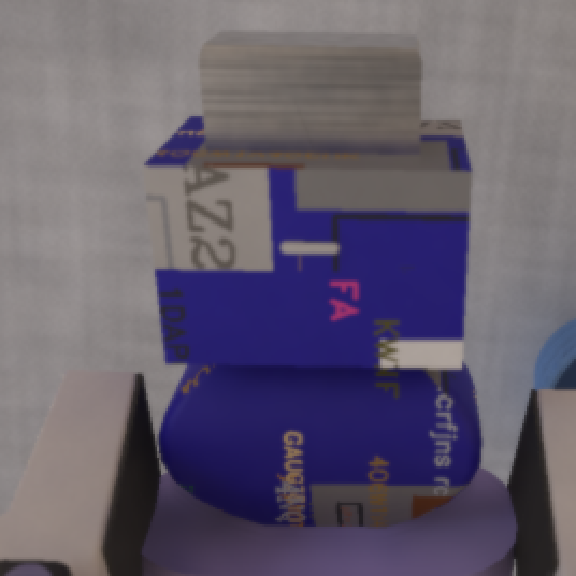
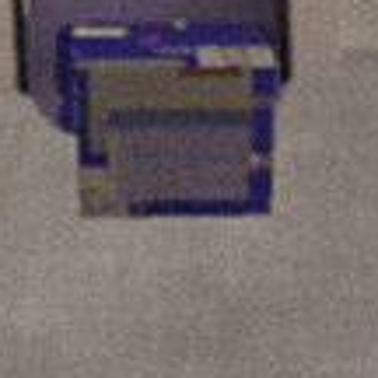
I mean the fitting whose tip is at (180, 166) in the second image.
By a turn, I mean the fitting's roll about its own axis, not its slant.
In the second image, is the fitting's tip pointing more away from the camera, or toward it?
Toward

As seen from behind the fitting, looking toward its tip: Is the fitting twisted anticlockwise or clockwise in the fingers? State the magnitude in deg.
3° anticlockwise
